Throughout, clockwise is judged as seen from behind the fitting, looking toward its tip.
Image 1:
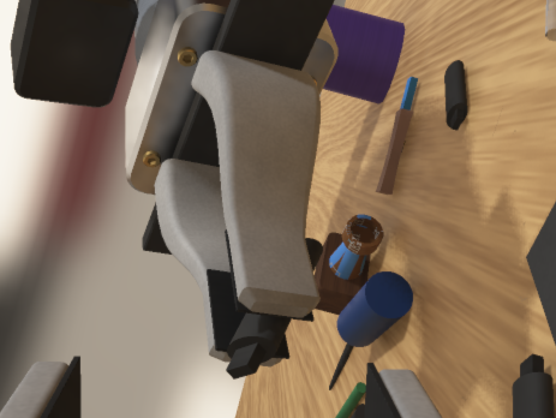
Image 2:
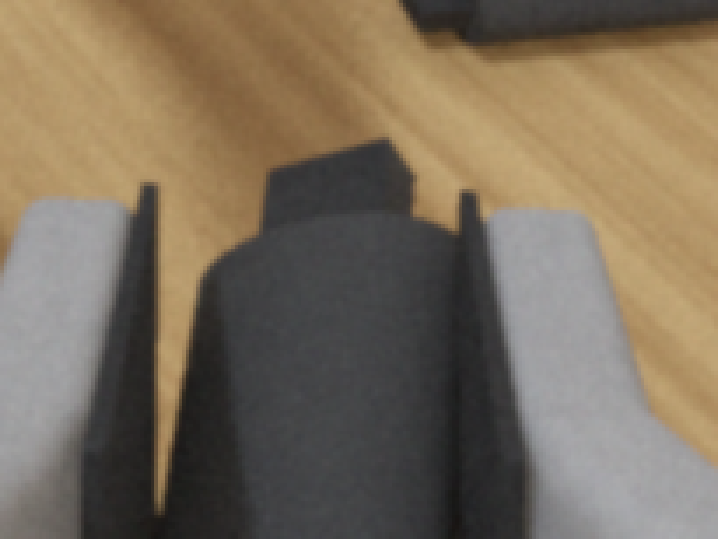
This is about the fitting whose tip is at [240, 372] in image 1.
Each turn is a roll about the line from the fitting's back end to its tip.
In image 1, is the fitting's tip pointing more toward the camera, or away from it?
Toward

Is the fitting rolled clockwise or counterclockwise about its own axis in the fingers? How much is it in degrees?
29° counterclockwise
